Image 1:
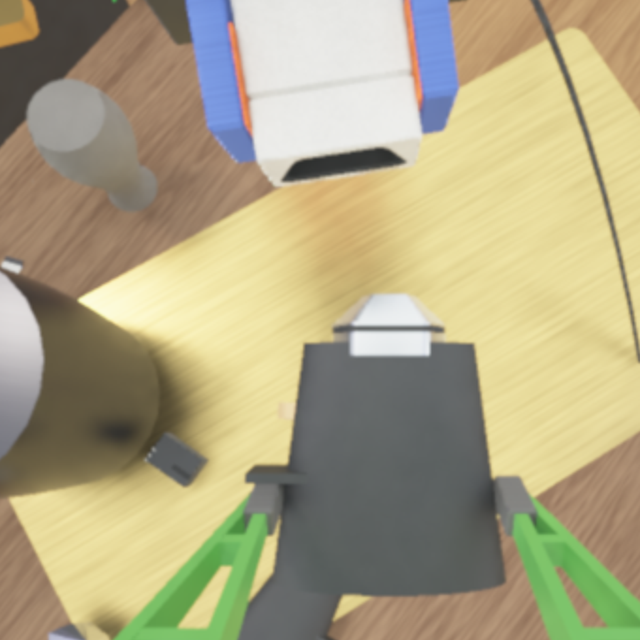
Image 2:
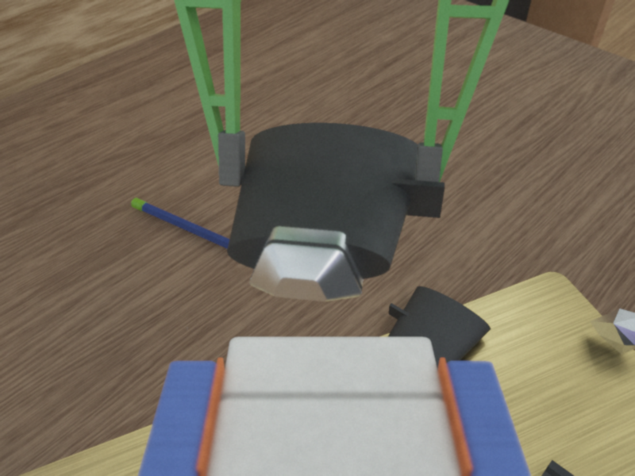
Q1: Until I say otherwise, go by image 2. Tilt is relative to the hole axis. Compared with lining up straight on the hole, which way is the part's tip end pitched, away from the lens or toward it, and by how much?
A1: Away from the lens, 2°

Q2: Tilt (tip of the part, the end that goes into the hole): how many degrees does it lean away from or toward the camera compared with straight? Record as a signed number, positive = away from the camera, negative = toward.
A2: 2°

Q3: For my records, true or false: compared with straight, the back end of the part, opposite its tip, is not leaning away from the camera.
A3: True

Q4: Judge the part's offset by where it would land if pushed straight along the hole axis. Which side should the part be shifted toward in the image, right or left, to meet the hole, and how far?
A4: Right, 6.3 mm

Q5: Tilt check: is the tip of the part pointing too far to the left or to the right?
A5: left

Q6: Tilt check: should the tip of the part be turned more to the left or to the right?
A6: right

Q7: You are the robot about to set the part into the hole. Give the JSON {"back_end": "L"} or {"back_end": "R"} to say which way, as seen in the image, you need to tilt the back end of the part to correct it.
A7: {"back_end": "L"}

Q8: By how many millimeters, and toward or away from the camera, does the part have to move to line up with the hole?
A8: 4.6 mm toward the camera.
